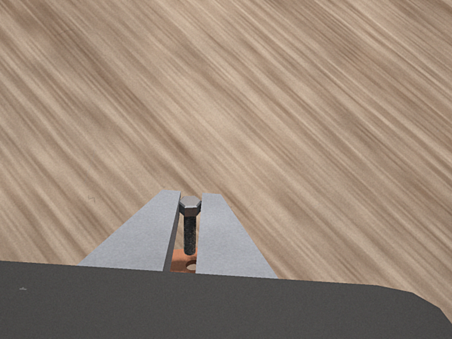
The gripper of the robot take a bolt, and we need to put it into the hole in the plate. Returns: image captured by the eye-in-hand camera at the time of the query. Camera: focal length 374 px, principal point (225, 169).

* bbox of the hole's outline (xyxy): [185, 259, 200, 270]
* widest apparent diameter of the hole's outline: 15 px
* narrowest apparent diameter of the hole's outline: 10 px
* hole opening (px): (193, 264)
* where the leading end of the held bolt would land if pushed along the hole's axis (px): (190, 264)
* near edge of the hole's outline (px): (193, 270)
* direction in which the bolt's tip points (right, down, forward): [-0.05, 0.89, 0.46]
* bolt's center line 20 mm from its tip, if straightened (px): (187, 210)
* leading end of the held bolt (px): (189, 251)
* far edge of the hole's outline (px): (192, 259)

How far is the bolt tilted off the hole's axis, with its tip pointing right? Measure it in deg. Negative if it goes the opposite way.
-3

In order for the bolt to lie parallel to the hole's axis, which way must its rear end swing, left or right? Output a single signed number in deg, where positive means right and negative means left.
-3
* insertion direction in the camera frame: [0.01, 0.89, 0.46]
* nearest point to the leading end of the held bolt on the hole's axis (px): (192, 252)
